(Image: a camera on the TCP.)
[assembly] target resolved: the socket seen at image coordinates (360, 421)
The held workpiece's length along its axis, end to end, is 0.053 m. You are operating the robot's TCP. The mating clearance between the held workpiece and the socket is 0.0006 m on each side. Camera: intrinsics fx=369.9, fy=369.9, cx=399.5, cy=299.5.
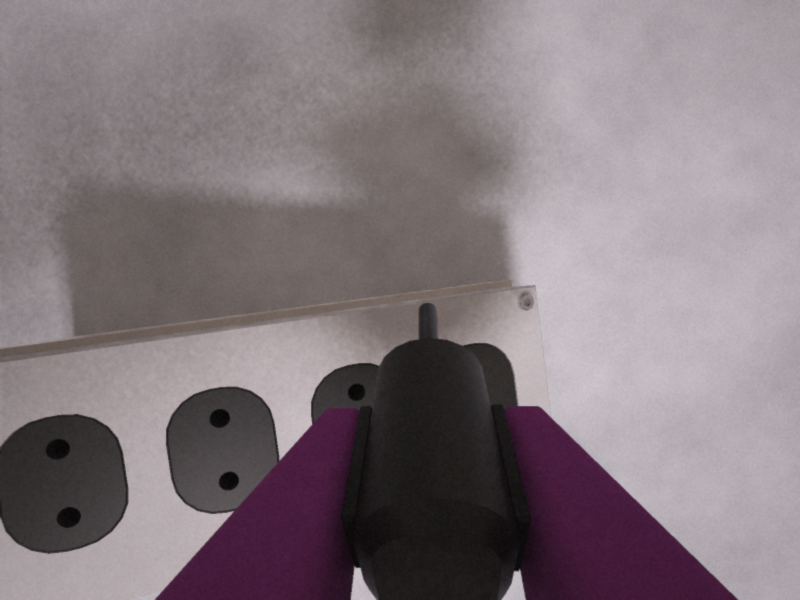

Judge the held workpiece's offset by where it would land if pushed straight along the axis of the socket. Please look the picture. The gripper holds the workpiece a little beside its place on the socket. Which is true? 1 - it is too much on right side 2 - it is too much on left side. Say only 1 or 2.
1
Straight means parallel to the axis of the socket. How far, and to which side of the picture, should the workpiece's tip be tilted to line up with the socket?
14° to the left
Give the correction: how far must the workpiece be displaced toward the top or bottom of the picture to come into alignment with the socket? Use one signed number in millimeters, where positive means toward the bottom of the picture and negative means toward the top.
+29 mm
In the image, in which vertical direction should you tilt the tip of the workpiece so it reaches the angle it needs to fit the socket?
Down
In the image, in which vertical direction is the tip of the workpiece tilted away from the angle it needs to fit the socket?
Up
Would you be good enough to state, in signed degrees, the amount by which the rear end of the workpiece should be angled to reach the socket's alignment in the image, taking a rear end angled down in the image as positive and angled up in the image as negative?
-31°
